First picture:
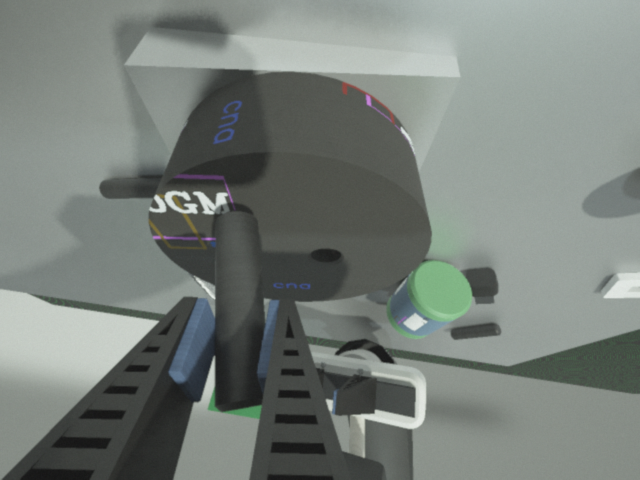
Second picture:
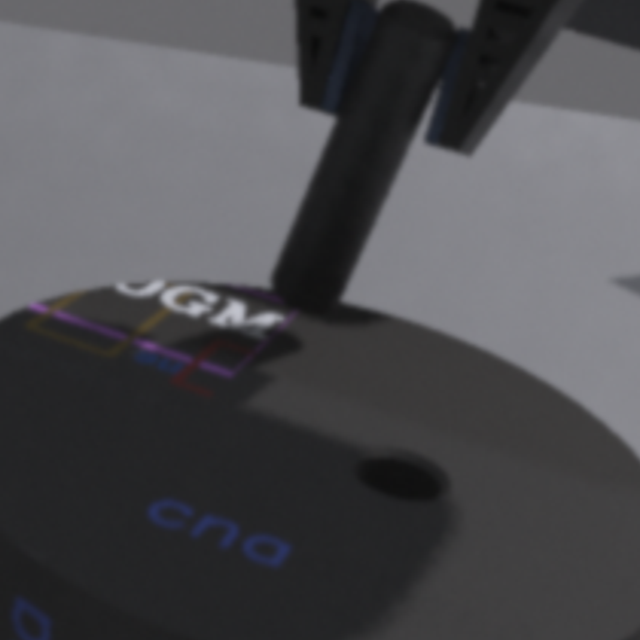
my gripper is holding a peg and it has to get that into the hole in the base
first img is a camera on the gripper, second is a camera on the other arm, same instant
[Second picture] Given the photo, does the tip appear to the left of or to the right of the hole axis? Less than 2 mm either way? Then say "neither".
Left

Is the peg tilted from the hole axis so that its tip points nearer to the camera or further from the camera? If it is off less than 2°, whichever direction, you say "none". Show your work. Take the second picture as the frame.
If it were straight, the peg would be seen about 68° from end-on
It's seen about 62° from end-on
Its rear end leans 68 - 62 = 6° nearer to the camera, so its tip points further from the camera
Final answer: Further

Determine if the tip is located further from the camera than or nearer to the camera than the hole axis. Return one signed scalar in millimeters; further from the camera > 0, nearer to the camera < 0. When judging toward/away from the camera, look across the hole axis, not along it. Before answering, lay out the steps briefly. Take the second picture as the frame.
The second picture: tip at [301, 297], hole at [399, 473]
The first picture: tip at [237, 219], hole at [325, 257]
Let g be the gap along the axis, d the offset away from the second picture's camera, and s the offset to the right in the second picture
s ≈ -19.9 mm
In the second picture it looks 22.1 mm out along the axis: 0.88 g + 0.47 d + 0.03 s = 22.1
In the first picture it looks -10.6 mm out along the axis: 0.88 g - 0.48 d - 0.08 s = -10.6
Solving: g = 6.2 mm, d = 36.7 mm
Final answer: 36.7

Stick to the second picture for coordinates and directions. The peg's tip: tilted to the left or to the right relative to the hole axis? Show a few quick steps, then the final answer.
Tip at [301, 297]
30 mm back along its center line: [375, 126]
If it were straight, that would be at [343, 110]
The difference has a component of 35.1 px to the right
At about 6.92 px/mm, that's 35.1 / 6.92 = 5.1 mm
Its rear end leans asin(5.1 / 30) = 10° that way, so its tip points to the left
Final answer: Left
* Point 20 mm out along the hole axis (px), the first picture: [325, 306]
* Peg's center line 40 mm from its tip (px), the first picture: [242, 369]
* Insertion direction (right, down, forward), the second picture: [-0.20, 0.85, 0.48]
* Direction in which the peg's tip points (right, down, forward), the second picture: [-0.34, 0.76, 0.56]
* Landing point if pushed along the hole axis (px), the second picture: [293, 332]
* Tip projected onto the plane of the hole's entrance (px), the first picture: [240, 203]
